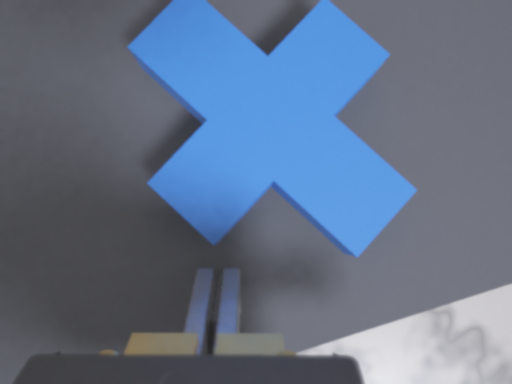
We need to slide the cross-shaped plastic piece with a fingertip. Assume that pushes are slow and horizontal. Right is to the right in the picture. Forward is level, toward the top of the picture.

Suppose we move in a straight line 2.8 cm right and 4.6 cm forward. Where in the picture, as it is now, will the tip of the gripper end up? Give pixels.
(306, 148)

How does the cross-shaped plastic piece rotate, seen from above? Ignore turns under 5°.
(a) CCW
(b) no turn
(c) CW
a
